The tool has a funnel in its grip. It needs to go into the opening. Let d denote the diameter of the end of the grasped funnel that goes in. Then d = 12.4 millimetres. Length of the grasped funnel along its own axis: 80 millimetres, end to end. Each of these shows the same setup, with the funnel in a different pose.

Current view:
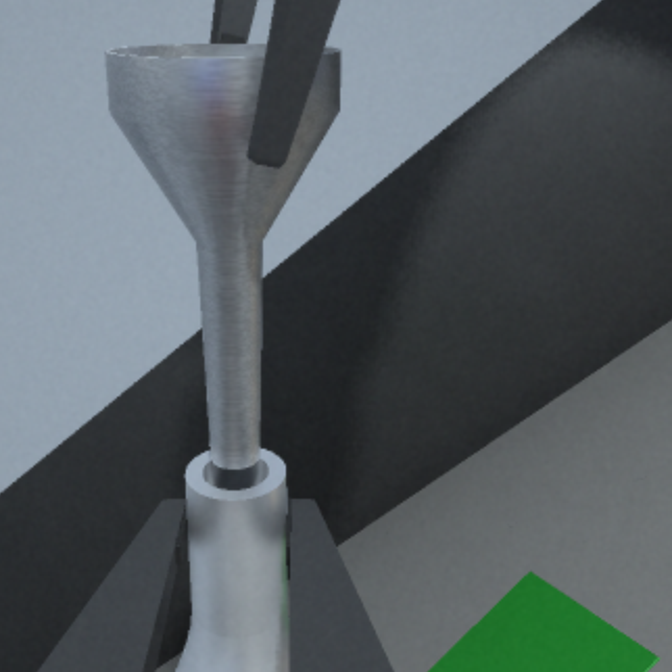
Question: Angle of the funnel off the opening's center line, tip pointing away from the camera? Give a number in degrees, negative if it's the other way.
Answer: 0

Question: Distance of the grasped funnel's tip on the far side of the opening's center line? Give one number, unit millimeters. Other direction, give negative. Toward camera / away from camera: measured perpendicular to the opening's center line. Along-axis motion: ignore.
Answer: 0

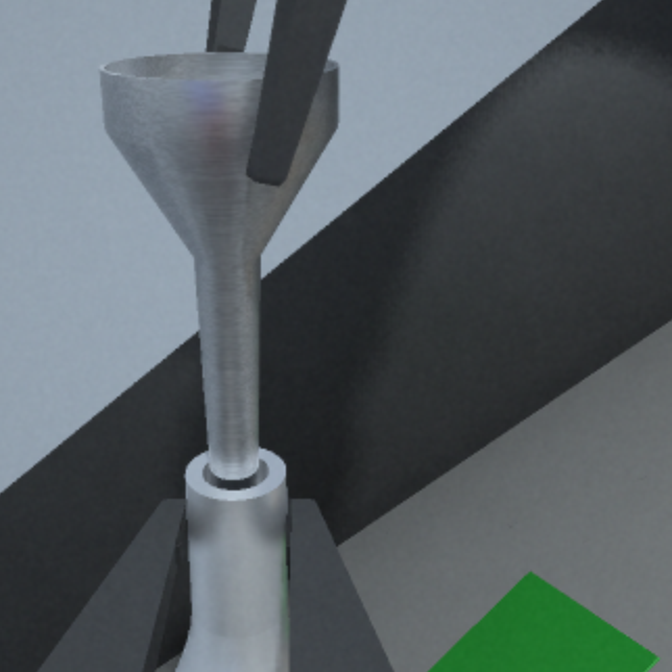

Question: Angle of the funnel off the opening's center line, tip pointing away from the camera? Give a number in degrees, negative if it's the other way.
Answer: 2

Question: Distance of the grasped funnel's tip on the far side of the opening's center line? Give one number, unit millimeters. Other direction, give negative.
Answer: 0

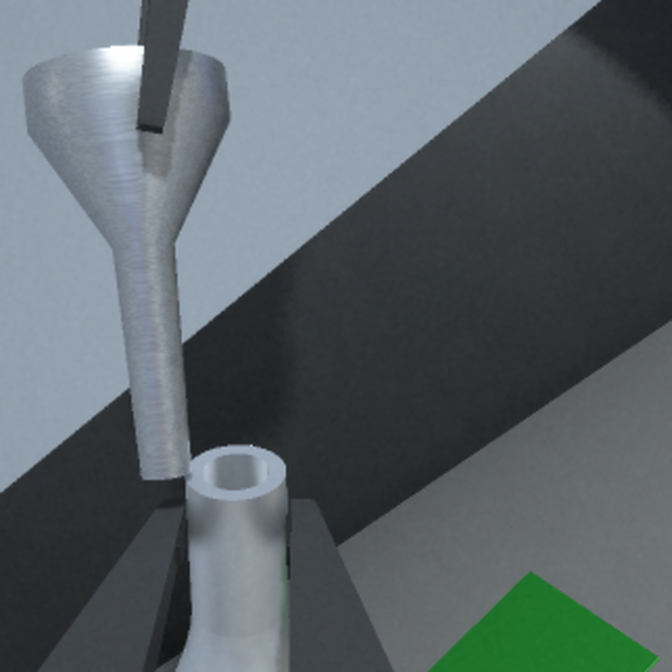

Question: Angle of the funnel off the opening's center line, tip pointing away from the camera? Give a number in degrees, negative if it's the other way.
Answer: -21

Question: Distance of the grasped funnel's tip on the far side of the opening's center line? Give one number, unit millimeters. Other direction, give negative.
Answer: -2

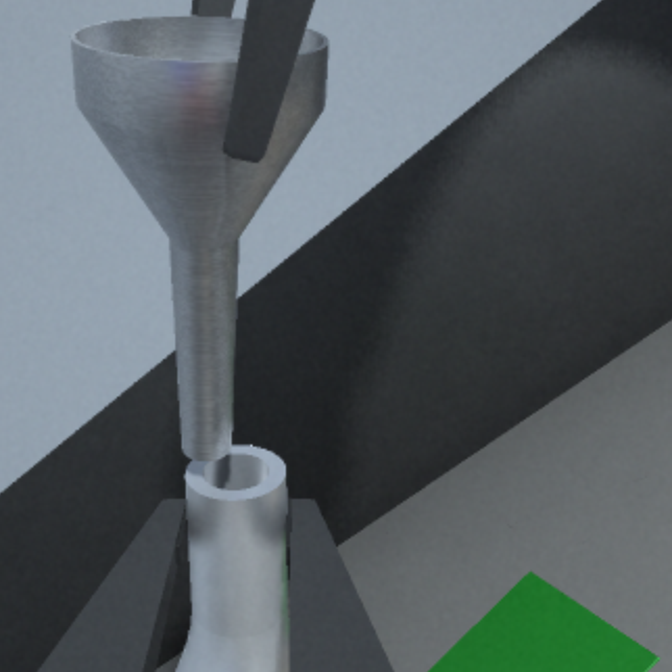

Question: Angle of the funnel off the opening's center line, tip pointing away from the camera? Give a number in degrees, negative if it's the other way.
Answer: 7

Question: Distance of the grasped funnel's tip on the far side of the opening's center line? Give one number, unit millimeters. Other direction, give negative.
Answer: -1

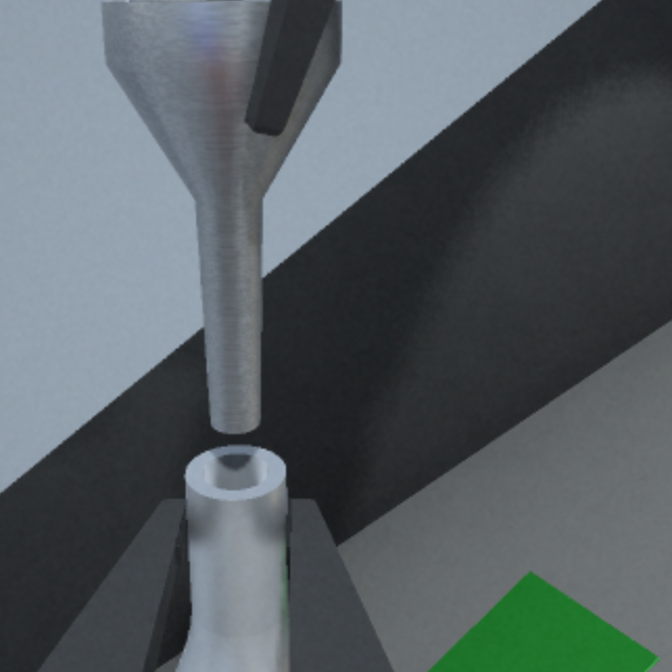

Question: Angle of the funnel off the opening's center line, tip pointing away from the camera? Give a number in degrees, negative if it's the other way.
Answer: 0

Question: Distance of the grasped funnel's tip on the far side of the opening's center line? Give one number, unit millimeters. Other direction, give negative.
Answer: 0

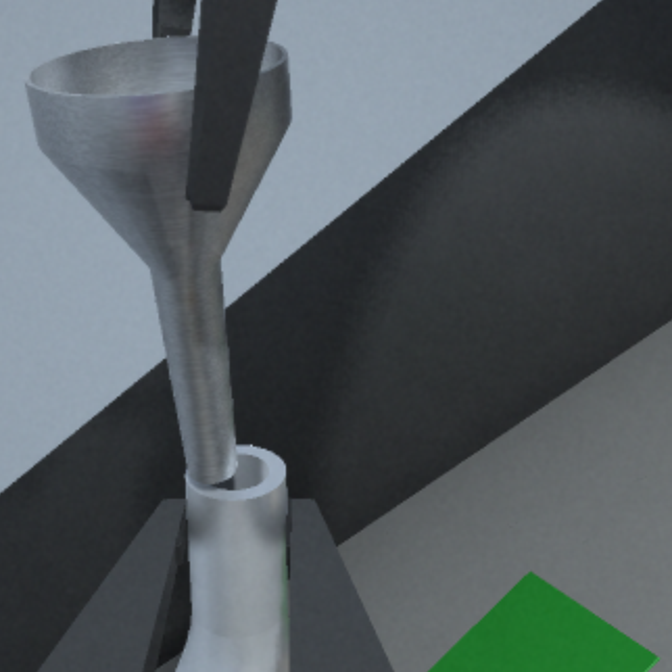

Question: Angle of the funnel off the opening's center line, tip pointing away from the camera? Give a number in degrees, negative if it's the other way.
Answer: 8

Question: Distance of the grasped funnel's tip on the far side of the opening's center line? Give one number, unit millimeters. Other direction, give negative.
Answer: -4

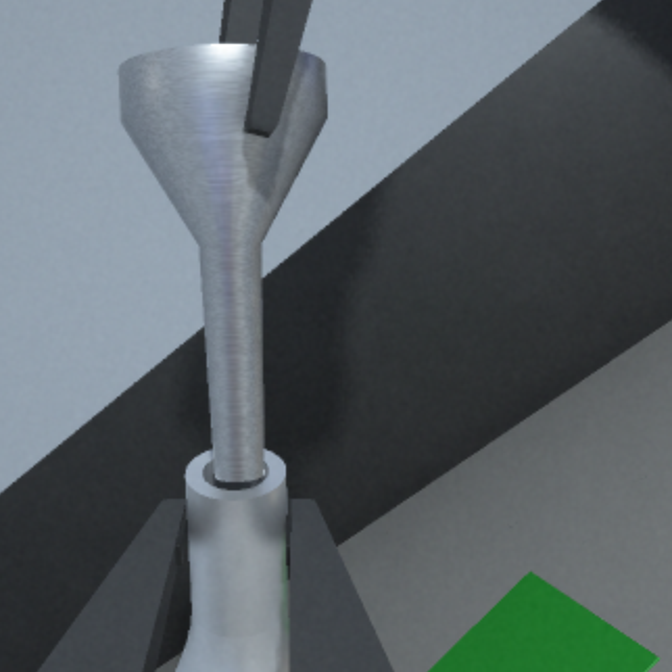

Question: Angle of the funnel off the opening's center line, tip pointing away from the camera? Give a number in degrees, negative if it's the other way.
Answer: -17

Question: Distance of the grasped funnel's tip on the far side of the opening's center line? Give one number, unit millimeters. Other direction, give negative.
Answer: -5

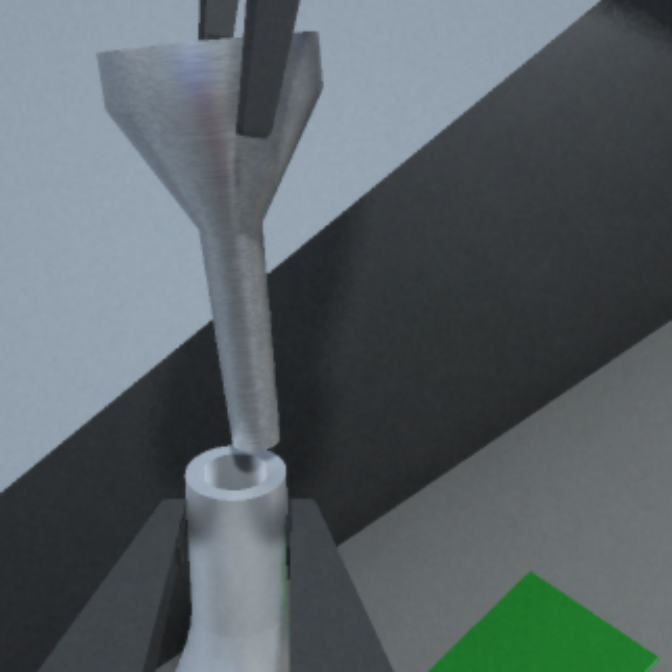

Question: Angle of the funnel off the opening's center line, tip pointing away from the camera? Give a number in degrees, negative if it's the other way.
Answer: -4

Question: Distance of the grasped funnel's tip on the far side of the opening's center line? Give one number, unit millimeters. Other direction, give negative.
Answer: 4
